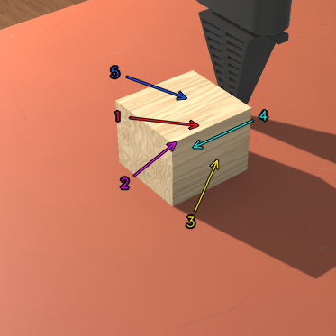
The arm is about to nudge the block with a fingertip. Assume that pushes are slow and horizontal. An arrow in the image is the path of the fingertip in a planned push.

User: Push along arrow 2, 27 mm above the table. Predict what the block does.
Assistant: It slides along with almost no turn.

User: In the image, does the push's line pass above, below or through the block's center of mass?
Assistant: Through it

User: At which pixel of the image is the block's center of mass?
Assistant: [183, 136]

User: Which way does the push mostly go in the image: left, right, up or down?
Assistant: right

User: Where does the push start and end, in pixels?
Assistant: From [134, 175] to [175, 142]
